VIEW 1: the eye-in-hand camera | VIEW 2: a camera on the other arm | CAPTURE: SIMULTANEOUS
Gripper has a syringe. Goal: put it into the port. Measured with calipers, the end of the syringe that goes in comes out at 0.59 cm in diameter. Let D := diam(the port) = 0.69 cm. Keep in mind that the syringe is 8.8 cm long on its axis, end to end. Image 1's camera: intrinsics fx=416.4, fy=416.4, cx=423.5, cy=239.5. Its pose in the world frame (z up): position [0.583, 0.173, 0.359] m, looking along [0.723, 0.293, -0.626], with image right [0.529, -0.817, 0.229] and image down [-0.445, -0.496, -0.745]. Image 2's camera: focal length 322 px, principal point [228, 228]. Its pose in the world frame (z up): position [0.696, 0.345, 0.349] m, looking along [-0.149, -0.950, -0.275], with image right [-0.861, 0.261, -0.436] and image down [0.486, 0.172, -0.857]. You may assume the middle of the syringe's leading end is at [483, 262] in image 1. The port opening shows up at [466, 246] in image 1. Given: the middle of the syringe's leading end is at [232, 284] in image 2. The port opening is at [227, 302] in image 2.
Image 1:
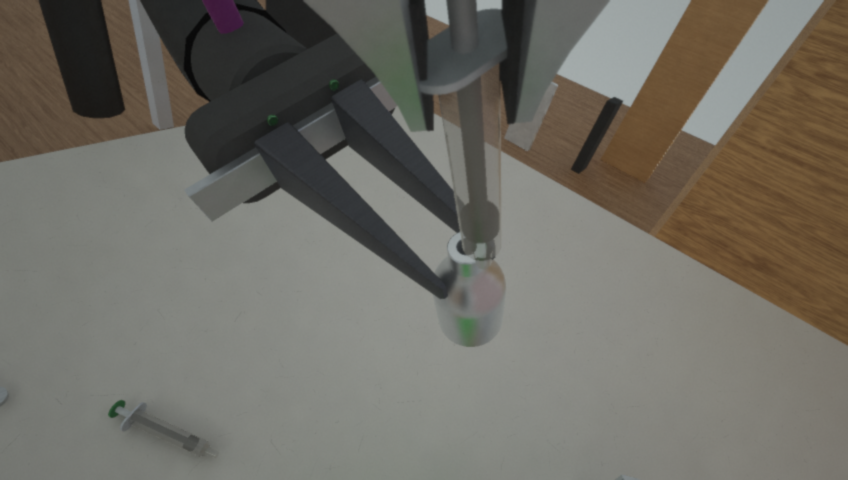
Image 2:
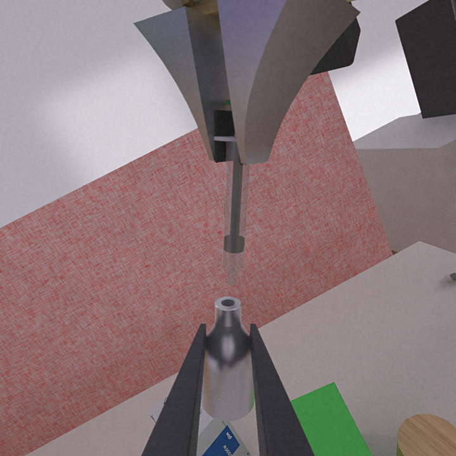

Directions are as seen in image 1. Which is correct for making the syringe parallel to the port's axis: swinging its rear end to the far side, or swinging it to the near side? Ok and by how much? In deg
0°
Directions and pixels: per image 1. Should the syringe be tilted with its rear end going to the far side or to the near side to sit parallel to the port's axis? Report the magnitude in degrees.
0°
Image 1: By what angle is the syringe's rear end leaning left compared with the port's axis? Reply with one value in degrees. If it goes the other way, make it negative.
+3
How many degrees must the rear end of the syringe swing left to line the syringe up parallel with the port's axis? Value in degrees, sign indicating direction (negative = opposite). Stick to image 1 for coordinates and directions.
-3
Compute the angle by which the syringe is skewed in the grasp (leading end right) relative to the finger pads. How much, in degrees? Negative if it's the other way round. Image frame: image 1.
+2
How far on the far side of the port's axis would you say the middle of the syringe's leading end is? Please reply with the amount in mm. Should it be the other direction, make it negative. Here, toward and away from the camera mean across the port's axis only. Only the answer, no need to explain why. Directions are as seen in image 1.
-9
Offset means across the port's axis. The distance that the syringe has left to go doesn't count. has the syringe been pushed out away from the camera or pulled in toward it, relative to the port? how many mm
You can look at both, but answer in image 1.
pulled in toward the camera, 9 mm
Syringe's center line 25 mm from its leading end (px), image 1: [479, 215]
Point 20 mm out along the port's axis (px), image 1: [464, 210]
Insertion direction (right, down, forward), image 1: [0.11, 0.54, 0.83]
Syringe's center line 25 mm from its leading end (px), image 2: [234, 238]
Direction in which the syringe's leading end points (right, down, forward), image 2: [-0.04, 0.95, 0.32]
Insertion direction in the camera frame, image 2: [0.00, 0.96, 0.30]
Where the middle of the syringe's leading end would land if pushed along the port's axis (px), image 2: [232, 292]
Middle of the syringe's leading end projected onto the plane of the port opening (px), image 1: [483, 270]
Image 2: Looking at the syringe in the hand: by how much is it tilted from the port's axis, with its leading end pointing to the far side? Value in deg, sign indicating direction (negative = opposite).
+1
